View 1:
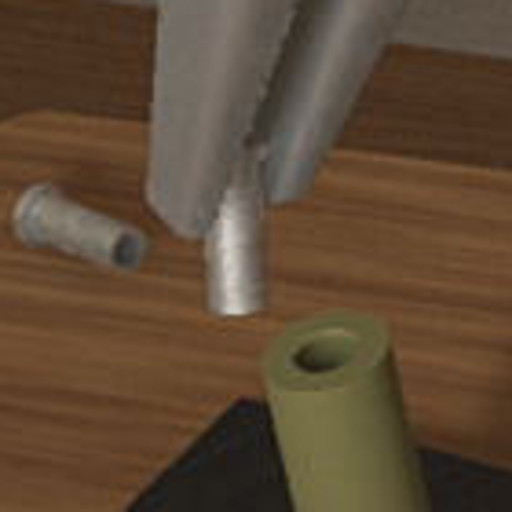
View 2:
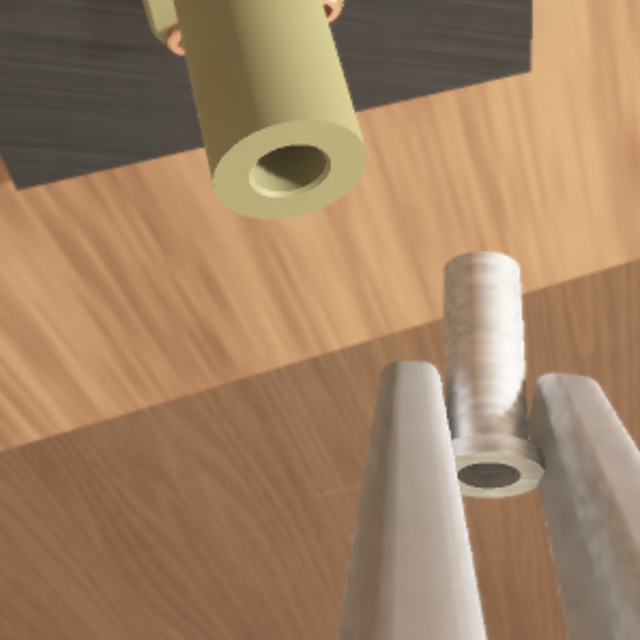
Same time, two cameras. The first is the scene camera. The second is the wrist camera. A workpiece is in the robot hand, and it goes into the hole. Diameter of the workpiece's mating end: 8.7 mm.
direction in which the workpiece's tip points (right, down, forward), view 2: [0.06, -0.82, 0.57]

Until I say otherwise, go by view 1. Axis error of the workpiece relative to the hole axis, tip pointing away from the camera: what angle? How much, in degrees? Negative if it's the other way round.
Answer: -11

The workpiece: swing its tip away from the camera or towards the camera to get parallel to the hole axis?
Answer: away
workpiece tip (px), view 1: (239, 302)
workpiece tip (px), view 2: (481, 271)

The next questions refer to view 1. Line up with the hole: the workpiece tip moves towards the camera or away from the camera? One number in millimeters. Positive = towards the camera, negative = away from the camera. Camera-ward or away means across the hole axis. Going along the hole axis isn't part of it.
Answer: -15.4

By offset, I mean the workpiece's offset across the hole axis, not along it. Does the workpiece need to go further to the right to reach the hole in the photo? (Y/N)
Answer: Y

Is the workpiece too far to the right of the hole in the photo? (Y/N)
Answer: N
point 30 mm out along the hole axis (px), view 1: (286, 186)
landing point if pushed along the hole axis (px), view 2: (430, 121)
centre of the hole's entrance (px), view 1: (325, 350)
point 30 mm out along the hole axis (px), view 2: (342, 375)
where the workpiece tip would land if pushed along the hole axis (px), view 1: (270, 428)
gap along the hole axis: 22.8 mm
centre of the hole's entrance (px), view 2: (290, 171)

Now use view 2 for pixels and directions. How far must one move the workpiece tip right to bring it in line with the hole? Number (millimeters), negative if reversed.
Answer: -18.6
